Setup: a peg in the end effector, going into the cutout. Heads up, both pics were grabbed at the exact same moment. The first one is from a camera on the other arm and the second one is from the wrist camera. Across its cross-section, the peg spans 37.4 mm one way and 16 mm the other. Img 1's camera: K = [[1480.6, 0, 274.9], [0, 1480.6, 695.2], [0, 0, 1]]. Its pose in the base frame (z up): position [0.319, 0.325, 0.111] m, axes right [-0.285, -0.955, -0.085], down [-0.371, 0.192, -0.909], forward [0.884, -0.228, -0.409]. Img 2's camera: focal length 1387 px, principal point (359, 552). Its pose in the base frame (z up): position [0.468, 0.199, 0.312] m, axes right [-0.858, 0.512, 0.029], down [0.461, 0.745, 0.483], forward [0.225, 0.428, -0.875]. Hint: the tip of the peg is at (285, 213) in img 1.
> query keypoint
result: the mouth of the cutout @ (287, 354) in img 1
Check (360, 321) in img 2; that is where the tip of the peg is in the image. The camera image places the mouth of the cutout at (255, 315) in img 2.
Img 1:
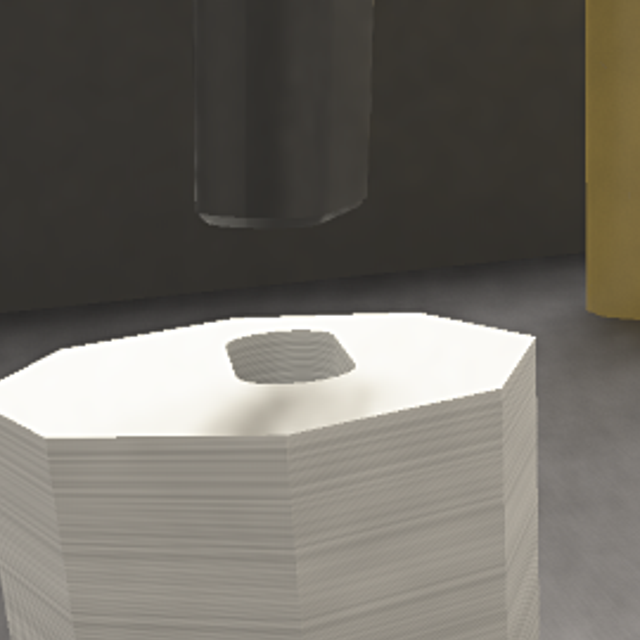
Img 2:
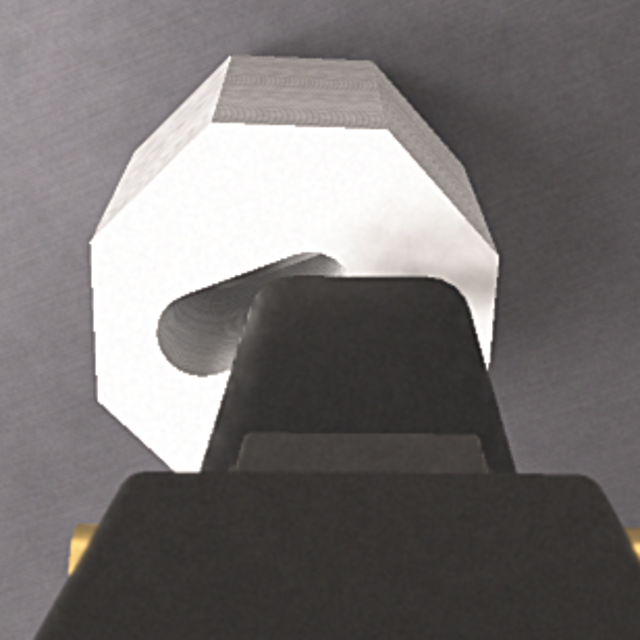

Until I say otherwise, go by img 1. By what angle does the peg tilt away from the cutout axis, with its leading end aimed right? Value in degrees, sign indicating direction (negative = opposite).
-5
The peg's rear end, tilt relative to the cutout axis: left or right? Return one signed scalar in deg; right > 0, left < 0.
5
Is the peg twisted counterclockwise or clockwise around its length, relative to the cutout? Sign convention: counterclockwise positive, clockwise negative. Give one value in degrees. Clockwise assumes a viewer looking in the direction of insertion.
-20
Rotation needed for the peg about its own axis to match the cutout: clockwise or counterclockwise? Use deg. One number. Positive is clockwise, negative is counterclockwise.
-20
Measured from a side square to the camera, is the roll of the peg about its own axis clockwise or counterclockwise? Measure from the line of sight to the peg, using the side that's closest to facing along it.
clockwise
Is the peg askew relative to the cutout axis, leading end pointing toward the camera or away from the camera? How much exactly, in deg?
toward, 1 deg
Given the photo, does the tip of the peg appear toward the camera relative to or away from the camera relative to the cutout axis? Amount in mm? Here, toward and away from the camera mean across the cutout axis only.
toward, 19.5 mm
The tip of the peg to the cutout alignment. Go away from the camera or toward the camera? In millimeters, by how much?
away, 19.5 mm
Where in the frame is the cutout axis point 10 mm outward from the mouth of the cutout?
(281, 282)
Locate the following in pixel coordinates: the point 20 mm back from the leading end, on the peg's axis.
(288, 36)
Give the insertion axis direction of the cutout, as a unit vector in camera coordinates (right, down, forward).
[0.08, 0.91, 0.41]
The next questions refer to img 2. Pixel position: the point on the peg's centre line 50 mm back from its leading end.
(358, 415)
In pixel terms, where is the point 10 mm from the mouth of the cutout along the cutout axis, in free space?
(253, 334)
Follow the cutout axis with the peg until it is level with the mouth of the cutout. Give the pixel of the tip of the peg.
(356, 282)
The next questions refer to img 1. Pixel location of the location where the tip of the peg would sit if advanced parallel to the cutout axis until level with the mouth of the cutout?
(299, 384)
